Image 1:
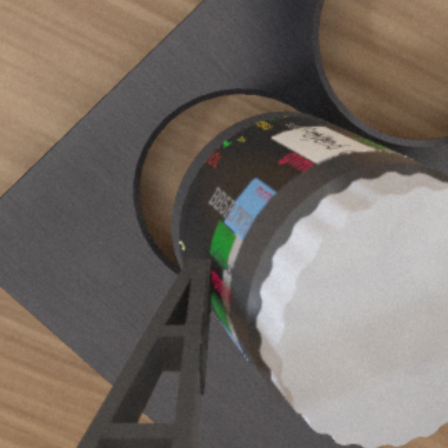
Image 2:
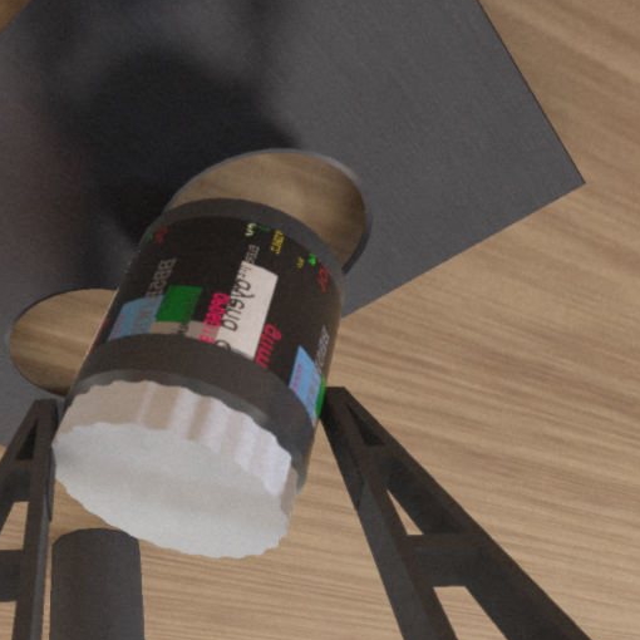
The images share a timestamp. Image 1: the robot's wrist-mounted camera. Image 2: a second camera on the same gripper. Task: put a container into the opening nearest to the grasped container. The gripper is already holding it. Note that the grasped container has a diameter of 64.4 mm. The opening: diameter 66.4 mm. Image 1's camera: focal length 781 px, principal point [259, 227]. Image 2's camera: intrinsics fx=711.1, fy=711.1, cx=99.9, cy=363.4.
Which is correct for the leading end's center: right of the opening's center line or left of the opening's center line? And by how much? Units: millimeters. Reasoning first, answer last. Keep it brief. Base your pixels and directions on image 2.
Leading end at [237, 278], opening at [260, 241]
Gap along the axis ≈ 16.6 mm
Pushed straight in, it lands at [230, 242]
Its miss has a component of 29.4 px left
Scale that way ≈ 3.17 px/mm
Offset = 29.4 / 3.17 = 9.3 mm
Answer: Left, 9.3 mm
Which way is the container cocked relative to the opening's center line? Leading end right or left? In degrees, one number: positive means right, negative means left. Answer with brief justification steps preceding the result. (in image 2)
Leading end at [237, 278]
50 mm back along its center line: [194, 405]
If it were straight, that would be at [263, 410]
The difference has a component of 66.2 px left
At about 3.77 px/mm, that's 66.2 / 3.77 = 17.6 mm
Its back end leans asin(17.6 / 50) = 21° that way, so its leading end points right
Answer: 21
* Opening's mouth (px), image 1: [242, 197]
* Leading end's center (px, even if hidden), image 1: [272, 215]
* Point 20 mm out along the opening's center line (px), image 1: [240, 218]
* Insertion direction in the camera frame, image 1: [0.00, -0.35, 0.94]
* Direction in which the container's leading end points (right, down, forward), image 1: [-0.36, -0.31, 0.88]
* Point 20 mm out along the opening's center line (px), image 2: [270, 285]
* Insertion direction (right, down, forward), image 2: [-0.02, -0.78, 0.63]
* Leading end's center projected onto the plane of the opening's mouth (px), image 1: [272, 198]
